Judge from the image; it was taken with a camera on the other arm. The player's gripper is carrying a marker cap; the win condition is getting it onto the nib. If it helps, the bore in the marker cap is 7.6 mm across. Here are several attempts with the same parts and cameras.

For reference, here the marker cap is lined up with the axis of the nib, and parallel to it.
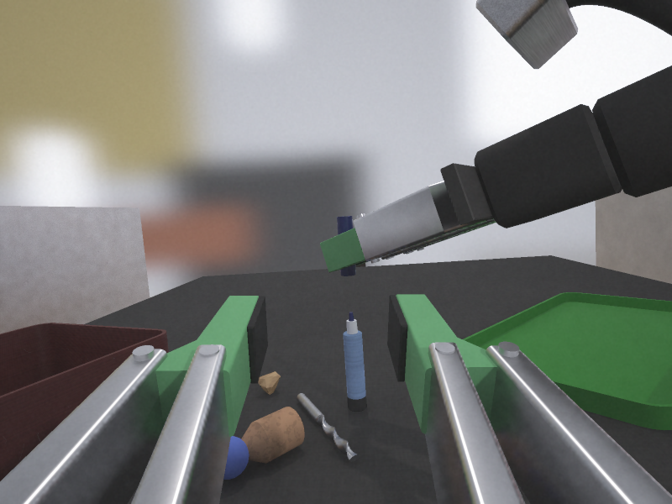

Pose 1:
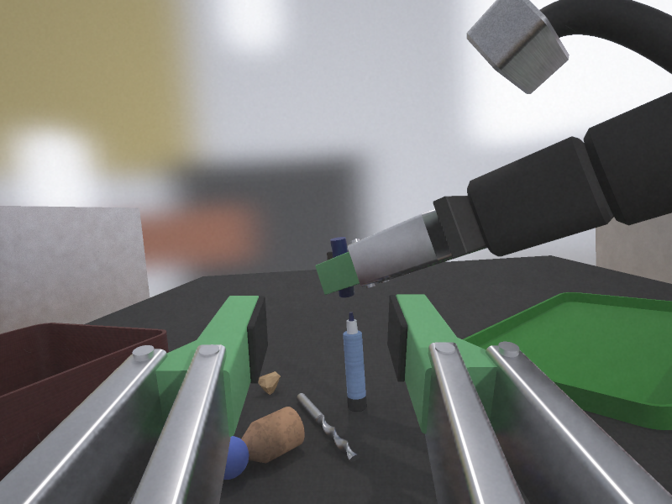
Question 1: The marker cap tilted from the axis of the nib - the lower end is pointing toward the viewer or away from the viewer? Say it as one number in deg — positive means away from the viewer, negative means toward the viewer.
7
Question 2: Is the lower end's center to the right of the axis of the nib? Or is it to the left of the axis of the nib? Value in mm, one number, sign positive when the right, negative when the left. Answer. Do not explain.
-1.7
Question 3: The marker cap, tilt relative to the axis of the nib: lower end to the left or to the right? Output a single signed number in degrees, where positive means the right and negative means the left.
5
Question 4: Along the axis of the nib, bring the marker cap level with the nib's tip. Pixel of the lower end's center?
(348, 312)
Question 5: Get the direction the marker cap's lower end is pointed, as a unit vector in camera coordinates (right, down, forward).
[0.16, 0.97, 0.20]

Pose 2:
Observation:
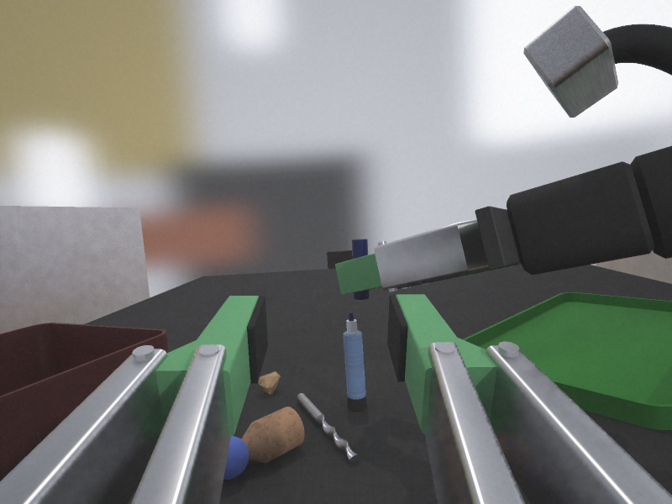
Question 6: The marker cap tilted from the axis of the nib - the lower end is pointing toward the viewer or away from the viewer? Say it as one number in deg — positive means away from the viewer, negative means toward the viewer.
-1
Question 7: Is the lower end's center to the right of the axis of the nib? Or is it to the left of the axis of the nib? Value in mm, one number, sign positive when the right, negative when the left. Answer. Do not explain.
6.9
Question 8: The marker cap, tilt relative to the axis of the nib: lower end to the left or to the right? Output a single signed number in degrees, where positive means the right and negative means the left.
-2
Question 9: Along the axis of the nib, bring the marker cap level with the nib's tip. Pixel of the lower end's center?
(362, 313)
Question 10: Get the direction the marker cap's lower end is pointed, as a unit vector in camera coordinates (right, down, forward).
[0.03, 1.00, 0.08]

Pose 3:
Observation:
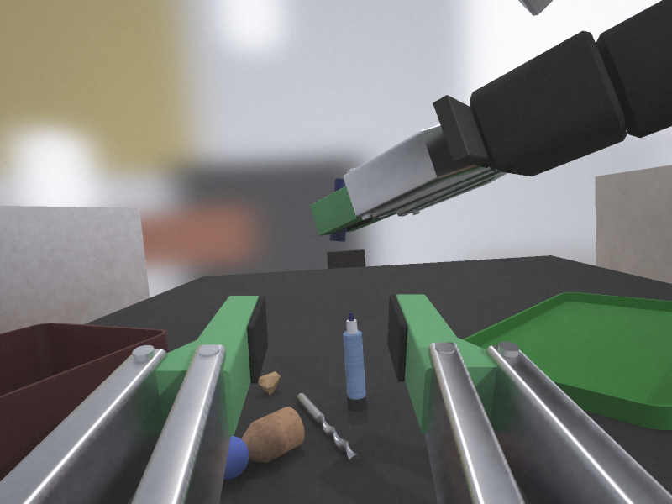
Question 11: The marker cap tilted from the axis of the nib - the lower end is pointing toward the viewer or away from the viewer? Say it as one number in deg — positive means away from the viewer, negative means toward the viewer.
-2
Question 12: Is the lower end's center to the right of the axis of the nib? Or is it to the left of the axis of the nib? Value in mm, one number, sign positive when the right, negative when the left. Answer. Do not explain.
-5.3
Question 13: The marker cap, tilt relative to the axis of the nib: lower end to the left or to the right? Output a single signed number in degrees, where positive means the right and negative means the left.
-9
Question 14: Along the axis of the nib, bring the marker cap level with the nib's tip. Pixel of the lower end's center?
(342, 315)
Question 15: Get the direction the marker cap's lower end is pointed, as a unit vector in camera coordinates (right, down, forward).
[-0.09, 0.99, 0.05]

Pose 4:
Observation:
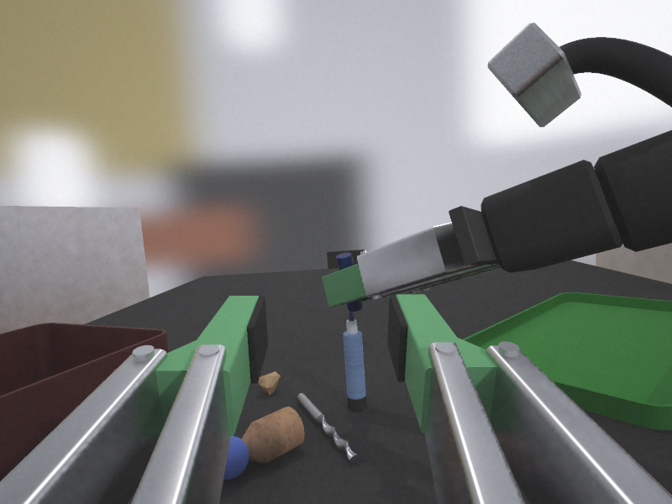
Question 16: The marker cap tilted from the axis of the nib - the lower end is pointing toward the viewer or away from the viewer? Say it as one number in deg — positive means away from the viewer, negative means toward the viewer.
12
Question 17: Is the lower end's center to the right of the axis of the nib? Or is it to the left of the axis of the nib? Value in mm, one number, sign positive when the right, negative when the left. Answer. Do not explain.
3.0
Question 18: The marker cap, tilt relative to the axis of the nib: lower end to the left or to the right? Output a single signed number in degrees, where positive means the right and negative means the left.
8
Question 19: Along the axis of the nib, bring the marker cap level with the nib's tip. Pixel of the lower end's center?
(355, 310)
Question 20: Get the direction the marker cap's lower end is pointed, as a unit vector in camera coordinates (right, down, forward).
[0.21, 0.93, 0.30]
